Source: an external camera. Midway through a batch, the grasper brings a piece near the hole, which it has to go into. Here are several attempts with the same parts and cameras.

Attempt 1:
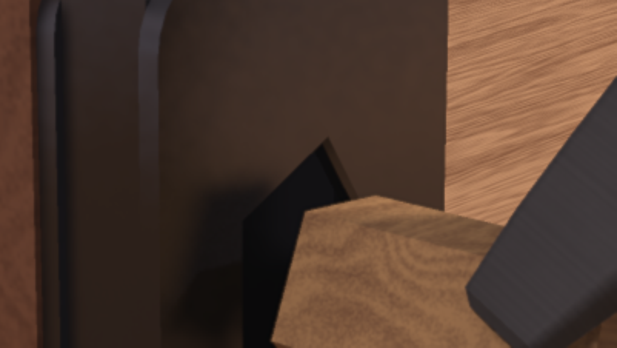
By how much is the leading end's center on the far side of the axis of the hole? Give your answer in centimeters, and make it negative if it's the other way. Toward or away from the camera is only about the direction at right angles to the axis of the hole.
-0.6
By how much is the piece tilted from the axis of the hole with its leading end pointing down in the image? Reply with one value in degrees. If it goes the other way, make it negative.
0
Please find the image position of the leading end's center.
(333, 290)
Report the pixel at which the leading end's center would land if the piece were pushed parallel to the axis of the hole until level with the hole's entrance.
(281, 275)
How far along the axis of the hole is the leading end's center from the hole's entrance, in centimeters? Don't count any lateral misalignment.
1.0 cm

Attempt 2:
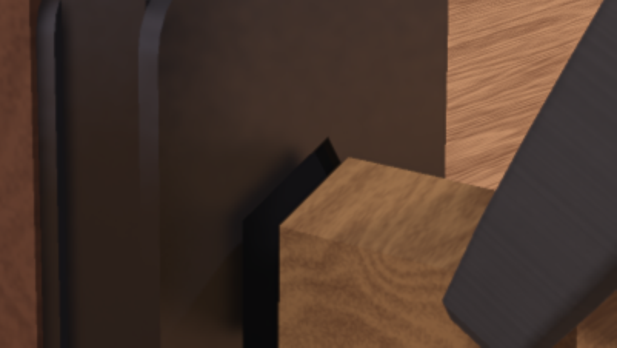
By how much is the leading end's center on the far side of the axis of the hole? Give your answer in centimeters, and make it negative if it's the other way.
-0.1
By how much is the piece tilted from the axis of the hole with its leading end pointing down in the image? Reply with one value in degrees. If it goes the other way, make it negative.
0
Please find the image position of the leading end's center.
(329, 262)
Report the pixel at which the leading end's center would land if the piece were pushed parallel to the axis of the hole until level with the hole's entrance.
(302, 255)
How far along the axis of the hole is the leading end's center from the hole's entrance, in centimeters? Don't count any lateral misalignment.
0.5 cm

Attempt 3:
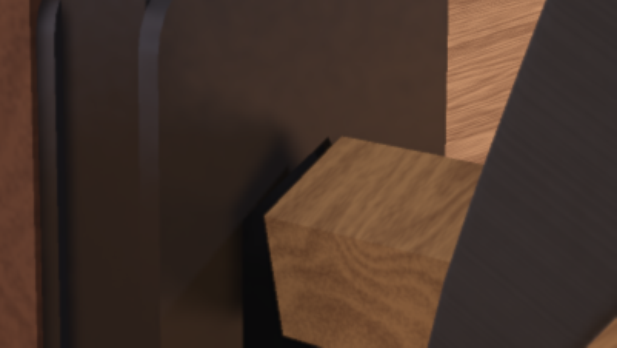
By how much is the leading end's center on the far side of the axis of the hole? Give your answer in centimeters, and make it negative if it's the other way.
-0.3
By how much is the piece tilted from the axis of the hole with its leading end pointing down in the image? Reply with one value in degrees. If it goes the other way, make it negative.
0
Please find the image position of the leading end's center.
(333, 243)
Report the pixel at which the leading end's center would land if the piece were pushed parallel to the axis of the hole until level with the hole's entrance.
(301, 234)
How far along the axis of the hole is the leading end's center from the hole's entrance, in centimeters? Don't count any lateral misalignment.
0.6 cm

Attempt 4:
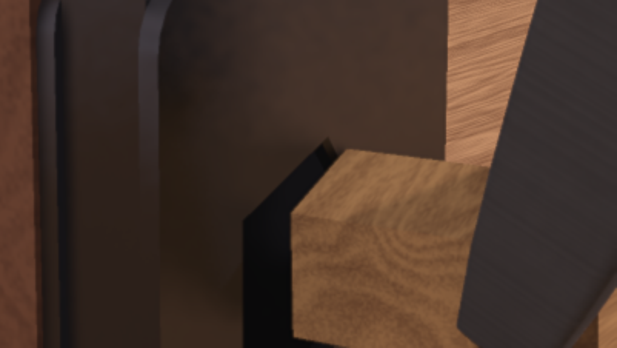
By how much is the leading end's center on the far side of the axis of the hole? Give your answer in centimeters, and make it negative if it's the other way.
0.5
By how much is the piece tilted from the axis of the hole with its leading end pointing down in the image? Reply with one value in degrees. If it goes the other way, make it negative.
5
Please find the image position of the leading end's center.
(333, 253)
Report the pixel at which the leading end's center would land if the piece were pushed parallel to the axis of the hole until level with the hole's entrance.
(324, 250)
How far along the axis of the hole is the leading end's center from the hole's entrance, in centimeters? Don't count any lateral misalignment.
0.2 cm

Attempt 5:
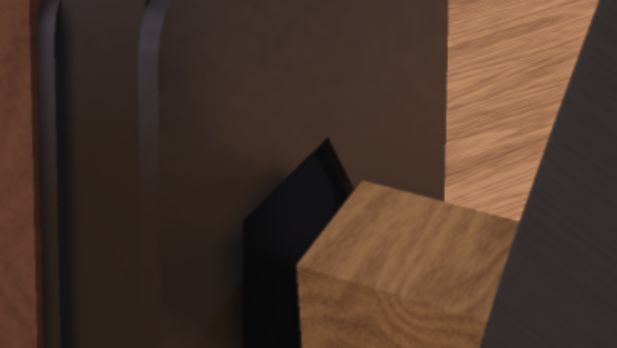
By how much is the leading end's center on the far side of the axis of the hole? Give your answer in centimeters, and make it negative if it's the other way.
0.3
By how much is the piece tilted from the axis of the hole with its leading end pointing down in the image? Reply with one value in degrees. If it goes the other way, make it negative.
-1
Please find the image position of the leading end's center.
(349, 284)
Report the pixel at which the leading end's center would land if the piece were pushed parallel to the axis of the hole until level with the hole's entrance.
(312, 274)
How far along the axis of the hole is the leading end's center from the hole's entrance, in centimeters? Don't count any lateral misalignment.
0.7 cm

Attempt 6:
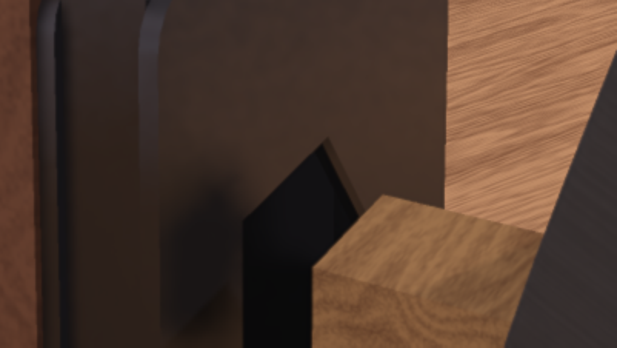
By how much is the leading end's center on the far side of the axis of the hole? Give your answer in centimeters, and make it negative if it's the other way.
-0.5
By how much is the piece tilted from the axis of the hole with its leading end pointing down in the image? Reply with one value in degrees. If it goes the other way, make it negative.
0
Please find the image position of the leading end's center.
(362, 303)
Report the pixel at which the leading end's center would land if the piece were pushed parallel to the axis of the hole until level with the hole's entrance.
(283, 281)
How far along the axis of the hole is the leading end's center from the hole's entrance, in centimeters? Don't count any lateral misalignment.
1.5 cm
